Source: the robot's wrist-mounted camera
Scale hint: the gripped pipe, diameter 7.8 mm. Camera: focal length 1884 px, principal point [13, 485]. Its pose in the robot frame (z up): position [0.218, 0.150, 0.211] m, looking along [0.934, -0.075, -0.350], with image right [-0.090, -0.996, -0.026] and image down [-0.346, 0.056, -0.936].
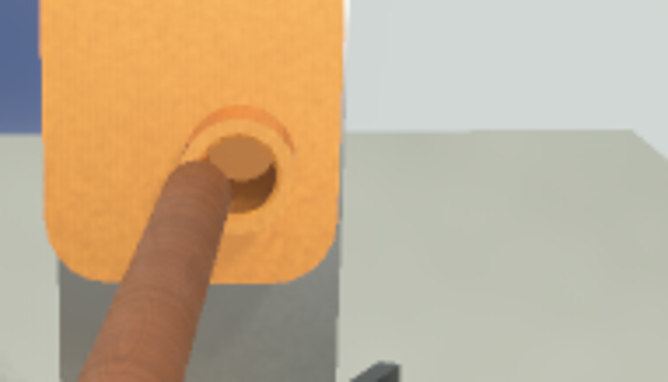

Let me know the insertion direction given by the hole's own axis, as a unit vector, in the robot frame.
[0.97, -0.22, 0.00]
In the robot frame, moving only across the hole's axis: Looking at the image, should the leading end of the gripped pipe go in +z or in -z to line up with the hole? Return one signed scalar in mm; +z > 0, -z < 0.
-2.4
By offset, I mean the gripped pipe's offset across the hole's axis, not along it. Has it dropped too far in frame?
No
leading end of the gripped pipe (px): [197, 194]
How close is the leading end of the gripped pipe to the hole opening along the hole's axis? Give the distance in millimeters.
Can't tell exactly when looking along the axis: roughly 13 to 37 mm. A look from the side would help.
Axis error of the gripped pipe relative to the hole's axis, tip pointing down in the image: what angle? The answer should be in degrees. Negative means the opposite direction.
0
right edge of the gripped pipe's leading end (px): [232, 195]
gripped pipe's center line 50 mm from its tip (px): [156, 310]
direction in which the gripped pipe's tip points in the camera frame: [0.16, -0.35, 0.92]
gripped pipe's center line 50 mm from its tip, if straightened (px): [172, 311]
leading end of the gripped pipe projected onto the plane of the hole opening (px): [205, 158]
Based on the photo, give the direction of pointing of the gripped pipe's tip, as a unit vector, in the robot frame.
[0.97, -0.25, 0.00]
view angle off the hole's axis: 11°
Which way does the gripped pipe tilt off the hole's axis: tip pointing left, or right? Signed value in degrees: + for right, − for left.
2
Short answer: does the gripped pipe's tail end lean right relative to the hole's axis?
no
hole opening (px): [237, 177]
